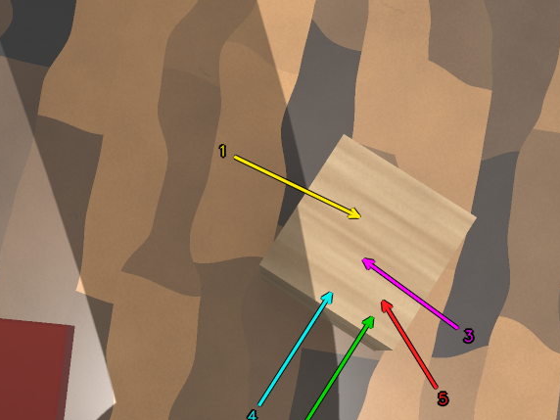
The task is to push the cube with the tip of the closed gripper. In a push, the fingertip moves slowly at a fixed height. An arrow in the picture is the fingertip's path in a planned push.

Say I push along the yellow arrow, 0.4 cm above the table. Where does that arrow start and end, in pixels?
From [235, 157] to [358, 216]

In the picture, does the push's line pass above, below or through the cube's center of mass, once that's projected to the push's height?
Above it

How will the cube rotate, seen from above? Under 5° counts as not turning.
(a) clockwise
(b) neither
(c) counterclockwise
a
